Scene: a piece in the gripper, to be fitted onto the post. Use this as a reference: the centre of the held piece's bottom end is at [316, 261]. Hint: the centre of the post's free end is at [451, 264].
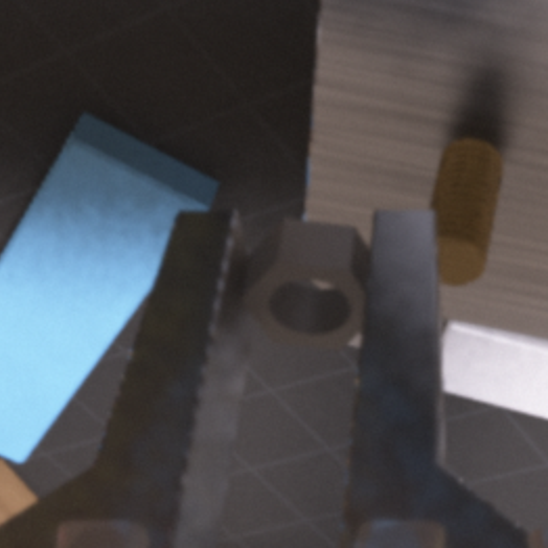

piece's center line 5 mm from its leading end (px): [311, 295]
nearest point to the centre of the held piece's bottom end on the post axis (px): [442, 304]
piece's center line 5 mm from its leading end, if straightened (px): [306, 295]
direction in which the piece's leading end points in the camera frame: [0.00, -0.73, 0.68]
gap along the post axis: 6.1 mm

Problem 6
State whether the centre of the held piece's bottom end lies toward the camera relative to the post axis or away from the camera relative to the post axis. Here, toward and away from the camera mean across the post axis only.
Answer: toward
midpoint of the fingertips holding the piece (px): [313, 261]

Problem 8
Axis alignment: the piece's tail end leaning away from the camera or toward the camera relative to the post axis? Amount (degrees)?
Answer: toward, 2°
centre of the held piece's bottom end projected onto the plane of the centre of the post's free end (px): [328, 222]
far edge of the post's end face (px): [444, 286]
